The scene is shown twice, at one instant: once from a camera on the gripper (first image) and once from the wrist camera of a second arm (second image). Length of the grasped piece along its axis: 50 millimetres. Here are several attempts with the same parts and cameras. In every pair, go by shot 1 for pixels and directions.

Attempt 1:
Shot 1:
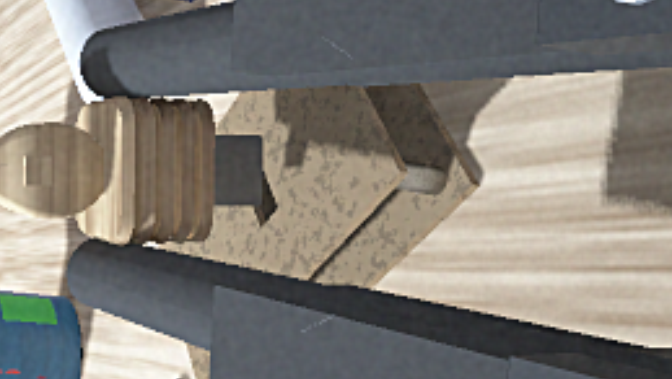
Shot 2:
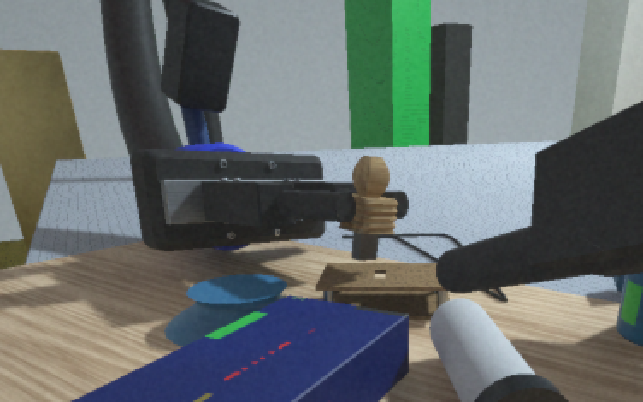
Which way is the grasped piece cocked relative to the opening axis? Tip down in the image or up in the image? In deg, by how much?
up, 8°

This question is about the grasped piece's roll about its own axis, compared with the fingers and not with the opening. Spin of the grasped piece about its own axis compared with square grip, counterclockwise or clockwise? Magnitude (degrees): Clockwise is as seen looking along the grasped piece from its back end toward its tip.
0°

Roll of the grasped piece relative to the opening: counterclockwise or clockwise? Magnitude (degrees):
clockwise, 43°

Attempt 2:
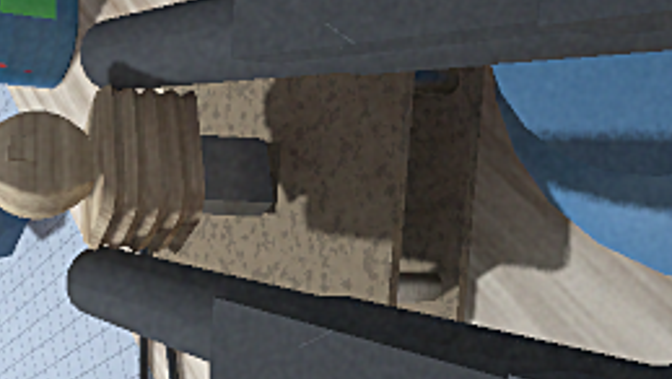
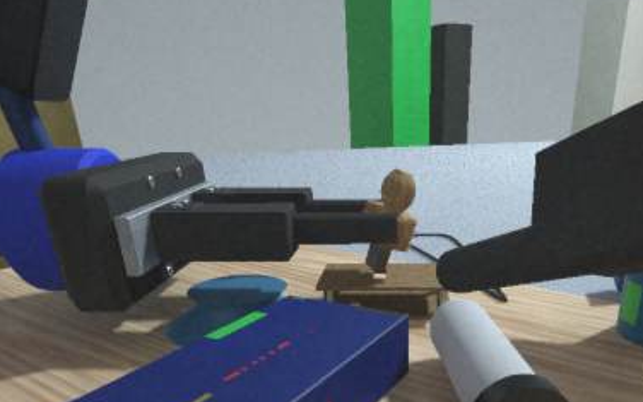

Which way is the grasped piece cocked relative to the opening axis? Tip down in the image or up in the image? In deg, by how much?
0°

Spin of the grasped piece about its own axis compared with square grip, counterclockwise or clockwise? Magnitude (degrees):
counterclockwise, 28°

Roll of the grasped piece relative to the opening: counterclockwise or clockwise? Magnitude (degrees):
counterclockwise, 28°

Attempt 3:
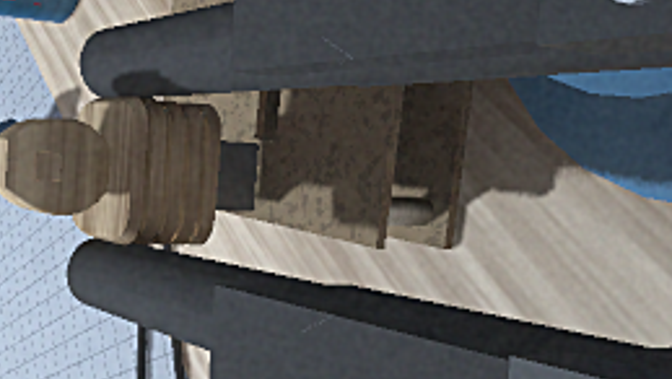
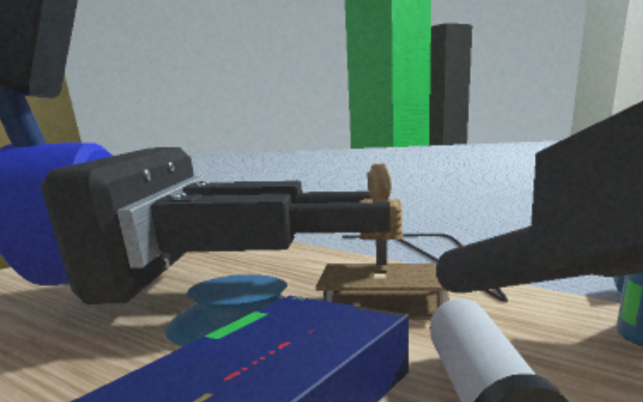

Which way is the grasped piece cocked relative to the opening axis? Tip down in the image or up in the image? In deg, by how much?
0°

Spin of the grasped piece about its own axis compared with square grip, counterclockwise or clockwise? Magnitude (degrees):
clockwise, 1°

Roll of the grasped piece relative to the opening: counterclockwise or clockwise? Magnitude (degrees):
counterclockwise, 3°

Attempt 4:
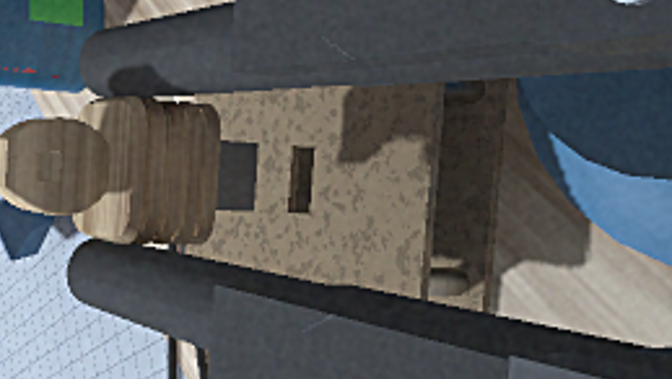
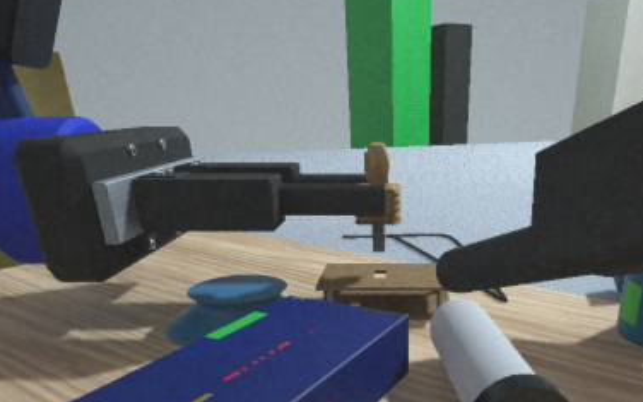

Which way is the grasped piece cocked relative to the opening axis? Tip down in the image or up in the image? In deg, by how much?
0°

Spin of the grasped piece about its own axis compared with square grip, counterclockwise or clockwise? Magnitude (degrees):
0°

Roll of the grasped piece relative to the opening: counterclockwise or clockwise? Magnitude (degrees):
0°

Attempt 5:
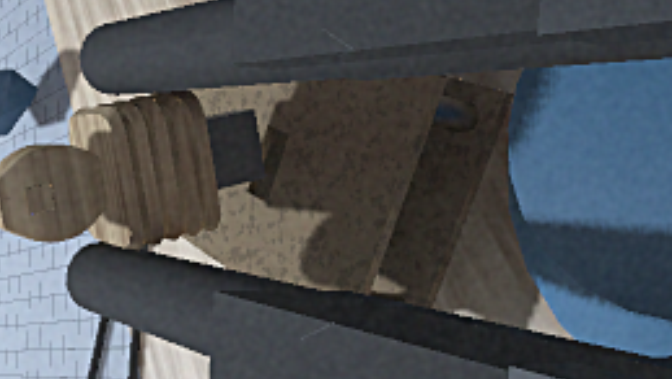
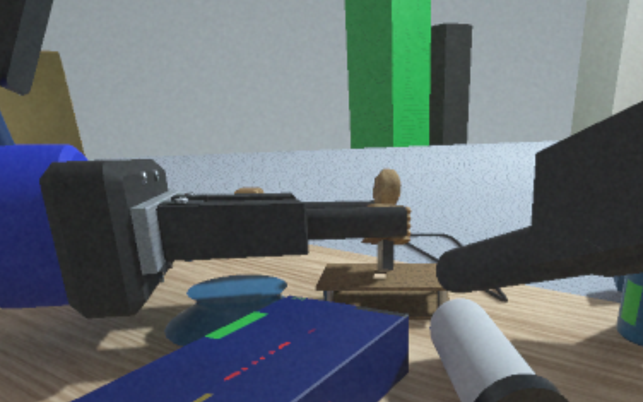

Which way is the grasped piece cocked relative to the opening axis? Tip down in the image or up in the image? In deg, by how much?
up, 20°

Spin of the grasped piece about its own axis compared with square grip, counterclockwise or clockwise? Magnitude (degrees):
clockwise, 1°

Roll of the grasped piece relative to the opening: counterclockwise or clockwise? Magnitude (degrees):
counterclockwise, 15°

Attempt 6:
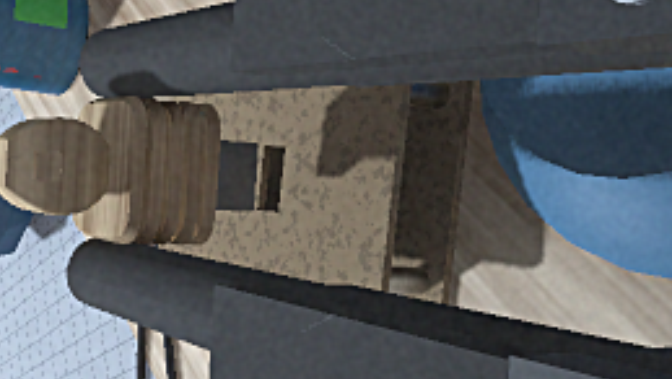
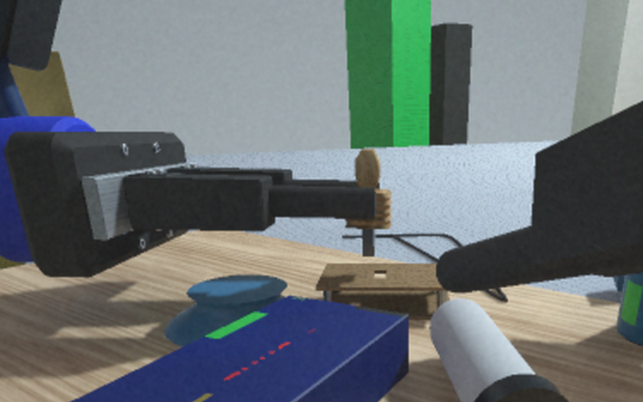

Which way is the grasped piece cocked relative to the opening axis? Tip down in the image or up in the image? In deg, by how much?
up, 3°

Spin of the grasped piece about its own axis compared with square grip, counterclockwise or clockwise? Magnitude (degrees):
0°

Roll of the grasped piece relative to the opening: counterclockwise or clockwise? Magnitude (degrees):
0°
